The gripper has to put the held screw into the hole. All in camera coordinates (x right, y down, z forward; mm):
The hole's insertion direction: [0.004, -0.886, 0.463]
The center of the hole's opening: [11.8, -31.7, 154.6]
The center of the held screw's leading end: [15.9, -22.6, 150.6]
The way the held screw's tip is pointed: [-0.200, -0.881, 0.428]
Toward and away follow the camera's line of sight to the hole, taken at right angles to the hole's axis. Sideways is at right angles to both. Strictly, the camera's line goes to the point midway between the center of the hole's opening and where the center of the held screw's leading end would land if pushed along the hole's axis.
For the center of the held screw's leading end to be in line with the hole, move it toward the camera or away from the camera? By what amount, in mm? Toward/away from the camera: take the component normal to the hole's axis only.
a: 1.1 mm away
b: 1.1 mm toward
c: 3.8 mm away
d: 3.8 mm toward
b
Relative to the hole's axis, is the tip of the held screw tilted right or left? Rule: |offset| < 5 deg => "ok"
Left
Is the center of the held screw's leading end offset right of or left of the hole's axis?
Right
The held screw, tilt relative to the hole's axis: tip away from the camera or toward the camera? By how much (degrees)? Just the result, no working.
2.9 deg toward
